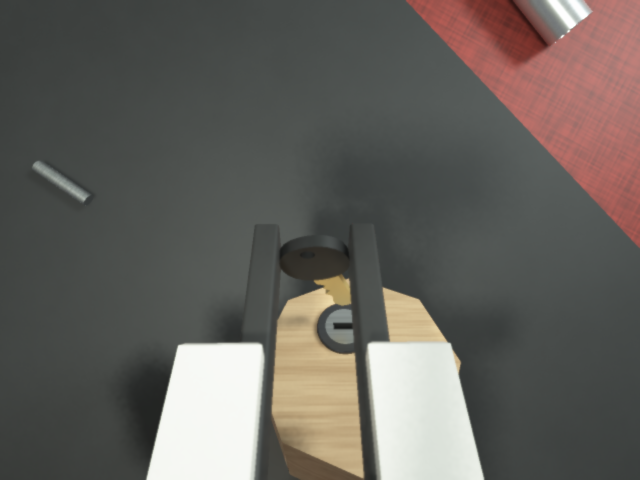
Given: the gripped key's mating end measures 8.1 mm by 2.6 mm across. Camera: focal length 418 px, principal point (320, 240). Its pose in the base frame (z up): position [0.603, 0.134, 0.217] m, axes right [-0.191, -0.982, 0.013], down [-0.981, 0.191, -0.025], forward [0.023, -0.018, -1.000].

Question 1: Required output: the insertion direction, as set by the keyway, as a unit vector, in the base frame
[-0.60, 0.11, -0.79]

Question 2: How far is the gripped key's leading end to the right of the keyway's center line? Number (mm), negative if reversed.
-0.8

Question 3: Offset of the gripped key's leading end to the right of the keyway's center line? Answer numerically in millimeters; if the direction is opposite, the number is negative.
-0.8

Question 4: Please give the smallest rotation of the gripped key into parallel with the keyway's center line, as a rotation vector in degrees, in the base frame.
[16, 4, -12]

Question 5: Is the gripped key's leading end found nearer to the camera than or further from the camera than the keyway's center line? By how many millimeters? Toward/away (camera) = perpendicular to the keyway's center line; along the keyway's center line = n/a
Further, 2.5 mm

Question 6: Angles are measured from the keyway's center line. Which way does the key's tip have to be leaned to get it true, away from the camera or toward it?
Toward

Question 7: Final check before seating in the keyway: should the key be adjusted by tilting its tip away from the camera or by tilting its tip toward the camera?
It should be adjusted by tilting its tip 10° toward the camera.

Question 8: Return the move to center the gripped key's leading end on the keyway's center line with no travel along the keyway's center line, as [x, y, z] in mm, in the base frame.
[-2.1, -0.1, 1.6]

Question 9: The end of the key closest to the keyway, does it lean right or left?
It leans right.

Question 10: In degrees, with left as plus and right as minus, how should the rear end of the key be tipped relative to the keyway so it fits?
-18°
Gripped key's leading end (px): (344, 301)
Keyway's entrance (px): (344, 326)
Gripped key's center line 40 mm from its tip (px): (304, 245)
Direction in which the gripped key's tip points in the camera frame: [0.32, 0.49, 0.81]
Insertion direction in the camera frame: [-0.01, 0.63, 0.77]
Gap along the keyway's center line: 12.9 mm
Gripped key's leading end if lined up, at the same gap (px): (346, 308)
